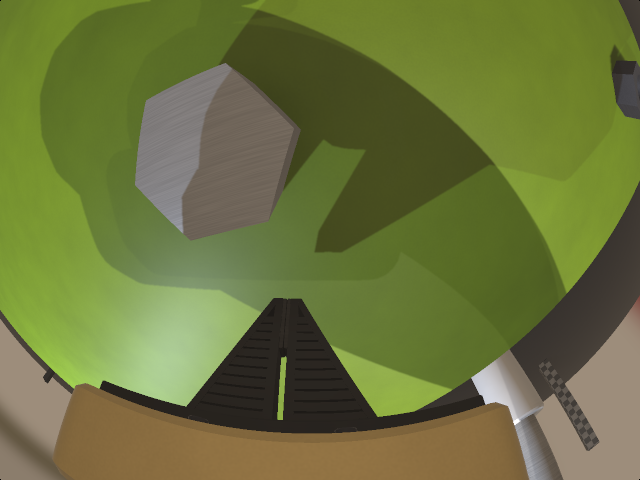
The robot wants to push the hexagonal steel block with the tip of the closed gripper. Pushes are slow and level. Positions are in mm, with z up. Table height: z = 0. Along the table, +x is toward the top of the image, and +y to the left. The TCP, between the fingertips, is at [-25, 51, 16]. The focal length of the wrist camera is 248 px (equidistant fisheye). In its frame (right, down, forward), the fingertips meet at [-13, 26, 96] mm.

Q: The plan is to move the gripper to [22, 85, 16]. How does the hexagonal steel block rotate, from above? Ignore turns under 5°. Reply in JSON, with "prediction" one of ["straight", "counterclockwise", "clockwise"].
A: {"prediction": "clockwise"}
